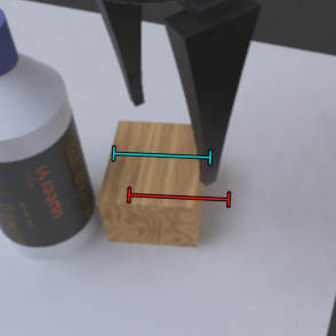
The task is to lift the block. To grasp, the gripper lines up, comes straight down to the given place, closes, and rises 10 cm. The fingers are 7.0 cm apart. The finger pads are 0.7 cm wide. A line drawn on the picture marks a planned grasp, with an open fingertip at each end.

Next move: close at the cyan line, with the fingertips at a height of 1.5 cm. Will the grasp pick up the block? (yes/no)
yes
